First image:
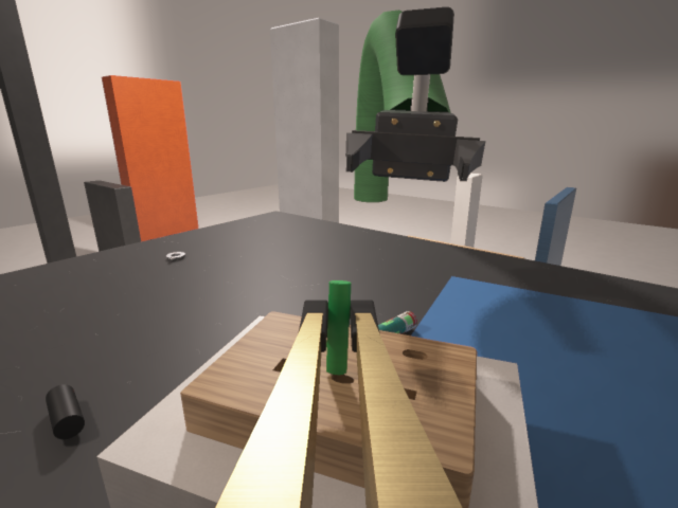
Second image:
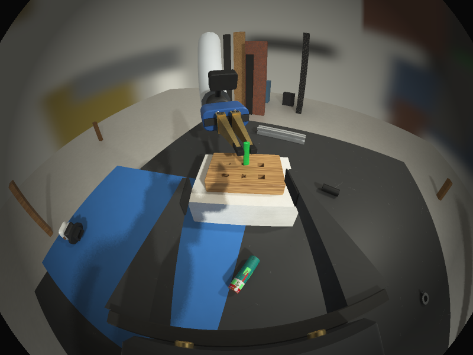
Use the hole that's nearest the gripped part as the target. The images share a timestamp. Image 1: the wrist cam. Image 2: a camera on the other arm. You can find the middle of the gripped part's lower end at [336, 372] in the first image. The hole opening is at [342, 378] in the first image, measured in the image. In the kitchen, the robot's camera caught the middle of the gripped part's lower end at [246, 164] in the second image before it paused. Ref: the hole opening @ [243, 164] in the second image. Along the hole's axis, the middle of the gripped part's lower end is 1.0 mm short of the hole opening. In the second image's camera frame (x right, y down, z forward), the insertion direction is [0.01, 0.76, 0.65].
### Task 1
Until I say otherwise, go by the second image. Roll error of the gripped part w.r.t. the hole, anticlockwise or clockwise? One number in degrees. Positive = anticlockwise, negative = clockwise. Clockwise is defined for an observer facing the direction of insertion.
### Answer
+15
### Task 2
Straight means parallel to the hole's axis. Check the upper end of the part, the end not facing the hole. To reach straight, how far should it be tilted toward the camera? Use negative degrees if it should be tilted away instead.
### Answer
-6°
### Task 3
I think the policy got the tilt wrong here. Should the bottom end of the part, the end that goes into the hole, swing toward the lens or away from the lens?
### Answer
toward
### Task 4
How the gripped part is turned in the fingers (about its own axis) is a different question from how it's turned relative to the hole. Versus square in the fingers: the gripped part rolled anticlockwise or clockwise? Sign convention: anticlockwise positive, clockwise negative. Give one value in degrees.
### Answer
-5
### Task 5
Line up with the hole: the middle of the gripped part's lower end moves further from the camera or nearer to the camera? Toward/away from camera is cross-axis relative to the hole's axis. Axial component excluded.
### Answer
Further
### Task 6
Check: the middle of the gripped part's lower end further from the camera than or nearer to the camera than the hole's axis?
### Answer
Nearer
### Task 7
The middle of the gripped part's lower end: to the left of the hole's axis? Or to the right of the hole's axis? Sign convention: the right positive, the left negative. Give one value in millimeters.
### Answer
+3.2
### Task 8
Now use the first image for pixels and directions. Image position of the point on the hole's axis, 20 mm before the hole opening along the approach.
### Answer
[342, 335]
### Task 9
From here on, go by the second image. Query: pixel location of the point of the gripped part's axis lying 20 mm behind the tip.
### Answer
[246, 153]
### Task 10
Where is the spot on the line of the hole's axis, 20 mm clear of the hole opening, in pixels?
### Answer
[244, 152]
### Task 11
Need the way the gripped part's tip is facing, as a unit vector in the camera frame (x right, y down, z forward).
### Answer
[0.03, 0.69, 0.73]
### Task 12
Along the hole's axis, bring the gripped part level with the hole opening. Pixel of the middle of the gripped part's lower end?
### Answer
[246, 164]
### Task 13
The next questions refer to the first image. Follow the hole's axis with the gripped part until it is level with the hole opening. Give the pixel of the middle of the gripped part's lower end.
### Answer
[336, 374]
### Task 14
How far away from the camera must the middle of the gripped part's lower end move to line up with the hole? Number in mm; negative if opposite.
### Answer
-2.8
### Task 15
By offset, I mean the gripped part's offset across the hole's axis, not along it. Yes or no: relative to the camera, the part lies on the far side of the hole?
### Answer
Yes
